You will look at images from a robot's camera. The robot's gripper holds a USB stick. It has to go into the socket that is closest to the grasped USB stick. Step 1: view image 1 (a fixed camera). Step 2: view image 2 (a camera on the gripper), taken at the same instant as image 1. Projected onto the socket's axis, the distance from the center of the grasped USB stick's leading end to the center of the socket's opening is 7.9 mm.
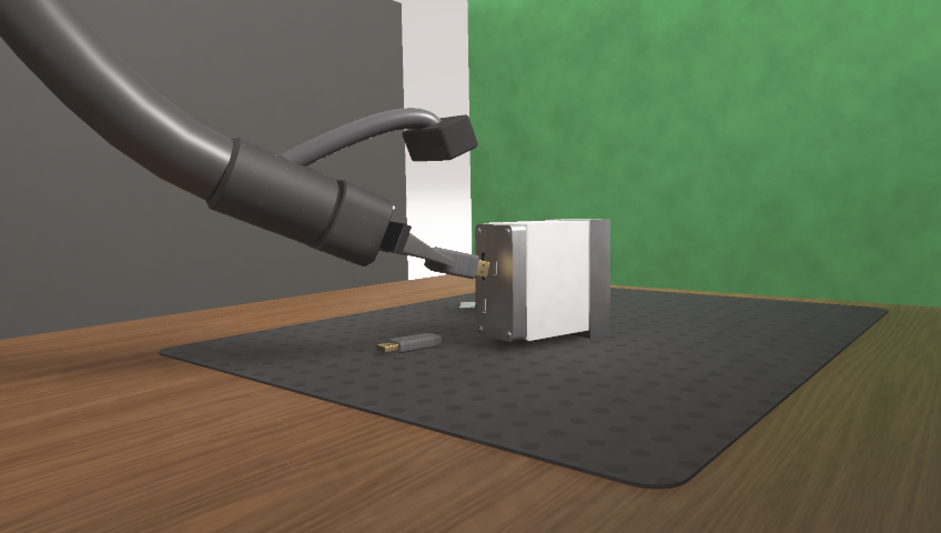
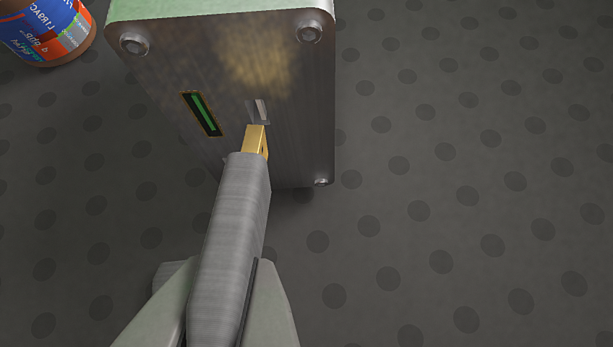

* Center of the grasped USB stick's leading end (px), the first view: [487, 269]
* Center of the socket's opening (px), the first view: [495, 267]
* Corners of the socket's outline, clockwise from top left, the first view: [492, 259], [496, 259], [497, 275], [493, 275]
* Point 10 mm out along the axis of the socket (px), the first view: [485, 268]
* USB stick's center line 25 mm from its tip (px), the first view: [460, 264]
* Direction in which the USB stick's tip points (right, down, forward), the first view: [0.84, 0.17, 0.52]
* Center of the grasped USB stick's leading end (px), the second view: [258, 139]
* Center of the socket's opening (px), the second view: [257, 113]
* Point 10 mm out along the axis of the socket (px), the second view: [257, 144]
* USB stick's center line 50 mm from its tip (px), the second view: [217, 334]
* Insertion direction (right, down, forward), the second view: [-0.05, -0.92, 0.40]
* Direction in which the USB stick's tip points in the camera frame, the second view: [0.06, -0.80, 0.59]
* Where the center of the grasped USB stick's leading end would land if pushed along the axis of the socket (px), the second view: [258, 115]
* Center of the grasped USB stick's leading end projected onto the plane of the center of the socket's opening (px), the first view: [495, 268]
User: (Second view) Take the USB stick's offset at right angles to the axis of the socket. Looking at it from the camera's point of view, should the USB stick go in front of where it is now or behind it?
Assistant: front
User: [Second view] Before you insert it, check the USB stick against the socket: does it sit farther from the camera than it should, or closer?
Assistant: Farther
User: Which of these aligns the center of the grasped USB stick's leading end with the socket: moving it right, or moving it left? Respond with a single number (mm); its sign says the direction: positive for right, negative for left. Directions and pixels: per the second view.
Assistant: -0.2
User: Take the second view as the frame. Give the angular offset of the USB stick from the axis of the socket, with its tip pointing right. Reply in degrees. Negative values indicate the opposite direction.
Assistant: +8
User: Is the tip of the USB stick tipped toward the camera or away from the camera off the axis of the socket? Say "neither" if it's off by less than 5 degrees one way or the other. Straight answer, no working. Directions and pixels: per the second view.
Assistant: Away
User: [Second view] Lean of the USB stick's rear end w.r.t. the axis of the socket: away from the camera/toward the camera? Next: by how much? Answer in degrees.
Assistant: Toward, 12 degrees
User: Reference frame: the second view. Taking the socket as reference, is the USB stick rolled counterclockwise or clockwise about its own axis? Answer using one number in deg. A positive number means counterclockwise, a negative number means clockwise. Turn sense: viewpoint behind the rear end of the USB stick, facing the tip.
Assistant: -3
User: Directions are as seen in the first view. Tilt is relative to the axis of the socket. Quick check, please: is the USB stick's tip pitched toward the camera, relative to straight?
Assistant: Yes
